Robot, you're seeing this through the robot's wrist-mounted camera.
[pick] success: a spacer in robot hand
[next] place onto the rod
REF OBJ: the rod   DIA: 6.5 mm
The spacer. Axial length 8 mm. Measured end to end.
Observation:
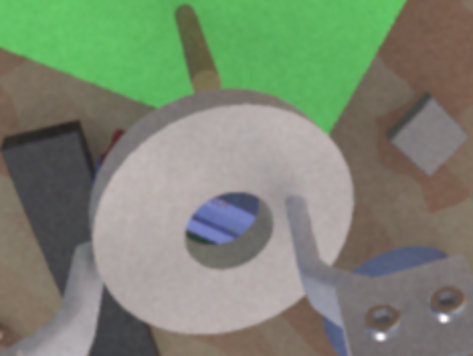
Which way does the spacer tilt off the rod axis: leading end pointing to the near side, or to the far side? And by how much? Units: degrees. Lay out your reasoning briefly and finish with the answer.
If it were straight, the spacer would be seen about 35° from end-on
It's seen about 35° from end-on
Its back end leans 35 - 35 = 0°
Answer: 0 deg
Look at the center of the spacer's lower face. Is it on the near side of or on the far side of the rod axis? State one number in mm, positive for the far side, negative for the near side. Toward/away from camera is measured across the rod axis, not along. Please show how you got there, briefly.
Leading end at (217, 208), rod at (206, 84)
Gap along the axis ≈ 25.0 mm
Pushed straight on, it lands at (203, 146)
Its miss has a component of 58.6 px to the far side
Scale that way ≈ 4.13 px/mm
Offset = 58.6 / 4.13 = 14.2 mm
Answer: 14.2
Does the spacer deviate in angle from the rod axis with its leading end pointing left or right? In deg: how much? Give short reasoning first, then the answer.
Leading end at (217, 208)
10 mm back along its center line: (232, 237)
If it were straight, that would be at (225, 240)
The difference has a component of 8.0 px right
At about 5.75 px/mm, that's 8.0 / 5.75 = 1.4 mm
Its back end leans asin(1.4 / 10) = 8° that way, so its leading end points left
Answer: 8 deg left
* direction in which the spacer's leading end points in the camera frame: [-0.24, -0.38, 0.89]
